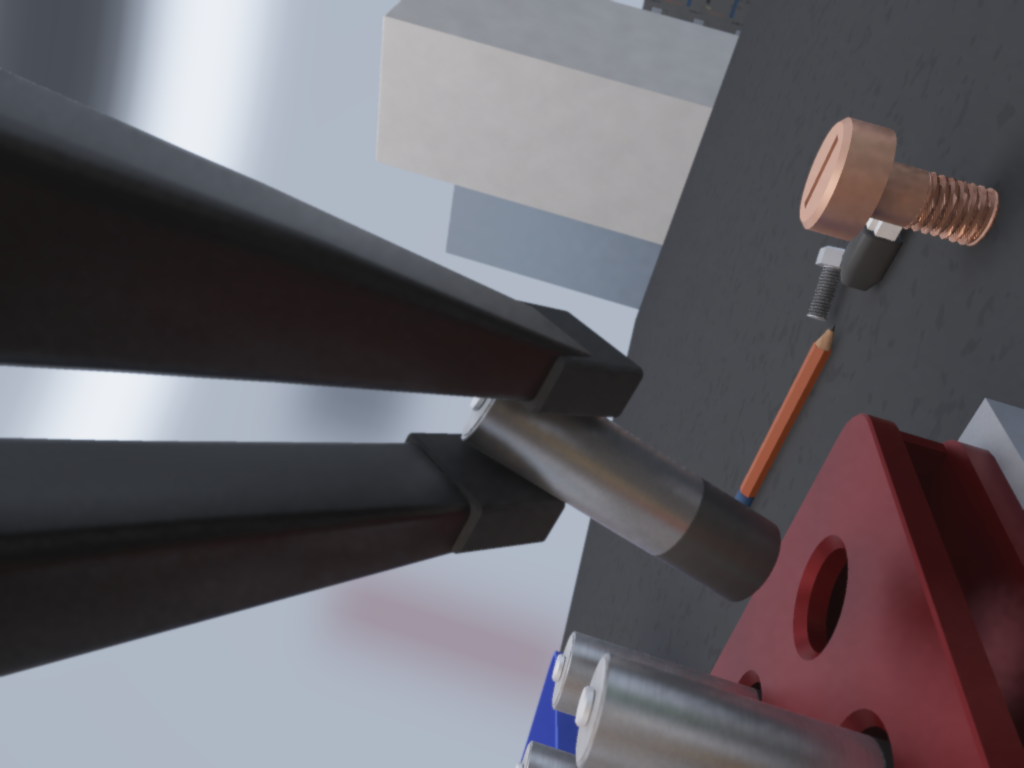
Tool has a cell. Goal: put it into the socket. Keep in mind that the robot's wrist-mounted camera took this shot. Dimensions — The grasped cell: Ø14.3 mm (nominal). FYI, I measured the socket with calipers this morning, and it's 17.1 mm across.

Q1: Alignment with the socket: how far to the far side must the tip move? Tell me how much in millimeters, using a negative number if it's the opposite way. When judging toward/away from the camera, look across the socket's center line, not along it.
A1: 3.2

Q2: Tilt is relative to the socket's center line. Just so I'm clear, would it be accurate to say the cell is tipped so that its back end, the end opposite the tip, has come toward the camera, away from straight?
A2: Yes

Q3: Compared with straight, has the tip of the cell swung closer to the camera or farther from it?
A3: farther

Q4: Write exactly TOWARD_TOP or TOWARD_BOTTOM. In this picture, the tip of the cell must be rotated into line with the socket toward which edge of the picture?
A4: TOWARD_TOP

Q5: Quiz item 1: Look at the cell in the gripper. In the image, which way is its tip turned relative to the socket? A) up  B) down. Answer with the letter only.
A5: B
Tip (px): (751, 562)
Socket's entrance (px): (819, 596)
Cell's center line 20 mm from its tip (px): (649, 499)
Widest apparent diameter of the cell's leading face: 90 px
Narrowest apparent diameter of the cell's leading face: 46 px
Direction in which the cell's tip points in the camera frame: [0.84, 0.52, 0.16]
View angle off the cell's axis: 61.2°
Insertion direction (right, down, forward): [0.96, 0.29, -0.05]

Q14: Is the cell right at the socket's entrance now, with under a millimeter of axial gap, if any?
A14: No
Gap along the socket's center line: 12.7 mm
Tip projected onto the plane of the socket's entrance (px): (829, 586)
